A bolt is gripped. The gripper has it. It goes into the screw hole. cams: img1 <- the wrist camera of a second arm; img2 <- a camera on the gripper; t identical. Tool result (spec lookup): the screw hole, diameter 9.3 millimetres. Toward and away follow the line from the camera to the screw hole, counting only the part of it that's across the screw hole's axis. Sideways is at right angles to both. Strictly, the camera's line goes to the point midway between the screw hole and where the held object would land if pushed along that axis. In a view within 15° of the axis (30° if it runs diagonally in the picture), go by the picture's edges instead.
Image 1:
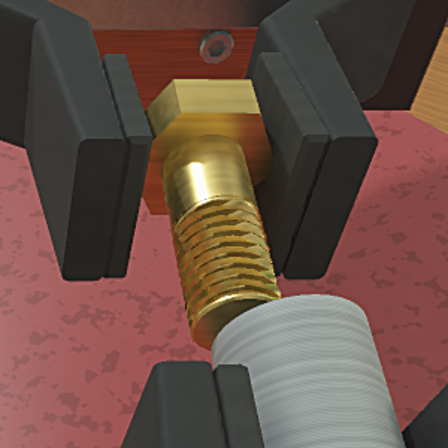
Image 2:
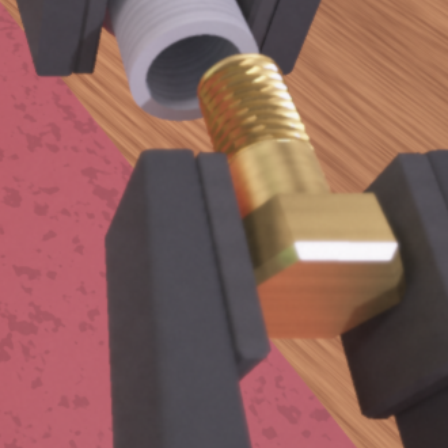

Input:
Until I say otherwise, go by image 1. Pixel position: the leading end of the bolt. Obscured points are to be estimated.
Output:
[237, 326]
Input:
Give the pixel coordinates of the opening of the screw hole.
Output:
[287, 341]
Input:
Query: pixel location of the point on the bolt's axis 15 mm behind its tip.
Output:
[210, 202]
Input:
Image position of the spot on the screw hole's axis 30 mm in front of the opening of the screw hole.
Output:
[228, 97]
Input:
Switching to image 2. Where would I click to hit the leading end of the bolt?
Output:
[237, 83]
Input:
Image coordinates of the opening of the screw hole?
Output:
[193, 73]
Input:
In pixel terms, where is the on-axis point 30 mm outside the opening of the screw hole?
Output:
[287, 326]
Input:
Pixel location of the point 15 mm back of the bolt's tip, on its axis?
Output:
[280, 199]
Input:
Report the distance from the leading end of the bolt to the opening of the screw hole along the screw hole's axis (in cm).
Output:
0.15
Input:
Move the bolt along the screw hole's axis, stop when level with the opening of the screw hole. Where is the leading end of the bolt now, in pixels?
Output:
[233, 73]
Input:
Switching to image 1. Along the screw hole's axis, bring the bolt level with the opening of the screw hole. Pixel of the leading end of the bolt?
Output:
[240, 341]
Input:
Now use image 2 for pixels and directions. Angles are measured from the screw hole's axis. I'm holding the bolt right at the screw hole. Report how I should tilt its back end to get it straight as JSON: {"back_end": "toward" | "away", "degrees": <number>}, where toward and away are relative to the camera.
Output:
{"back_end": "toward", "degrees": 2}
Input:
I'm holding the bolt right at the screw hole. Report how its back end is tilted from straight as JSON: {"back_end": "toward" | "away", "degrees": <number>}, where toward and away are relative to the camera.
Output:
{"back_end": "away", "degrees": 2}
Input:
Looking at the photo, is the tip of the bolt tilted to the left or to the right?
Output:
To the right.
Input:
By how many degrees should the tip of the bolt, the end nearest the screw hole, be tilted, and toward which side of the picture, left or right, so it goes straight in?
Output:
2° to the left
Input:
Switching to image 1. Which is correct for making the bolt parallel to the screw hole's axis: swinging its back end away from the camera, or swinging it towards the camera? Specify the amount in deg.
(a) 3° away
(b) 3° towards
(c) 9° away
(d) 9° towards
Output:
b
